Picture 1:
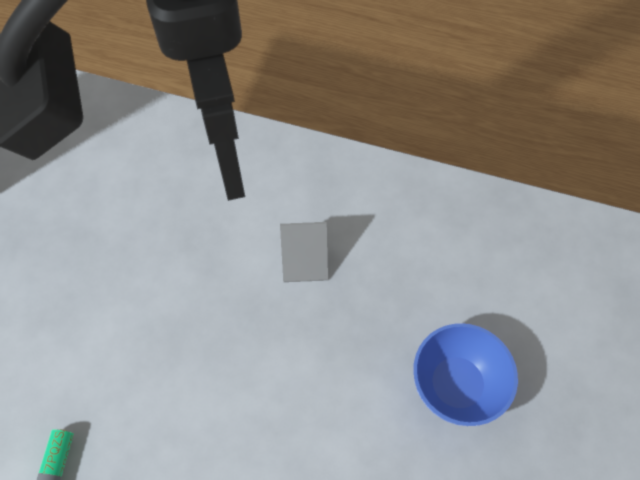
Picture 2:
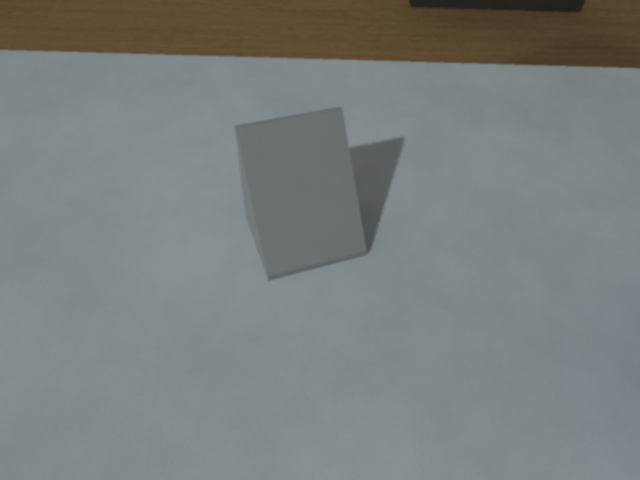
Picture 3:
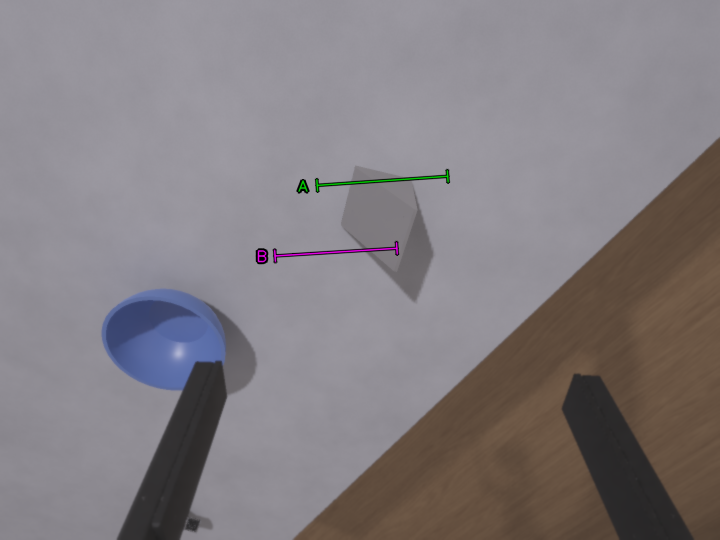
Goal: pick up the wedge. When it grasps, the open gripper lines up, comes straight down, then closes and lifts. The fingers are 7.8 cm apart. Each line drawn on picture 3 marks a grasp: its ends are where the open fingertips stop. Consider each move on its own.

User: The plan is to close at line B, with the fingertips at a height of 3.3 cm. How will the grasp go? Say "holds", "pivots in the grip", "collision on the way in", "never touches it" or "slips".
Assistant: collision on the way in

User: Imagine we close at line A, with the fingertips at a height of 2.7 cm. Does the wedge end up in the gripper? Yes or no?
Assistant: No
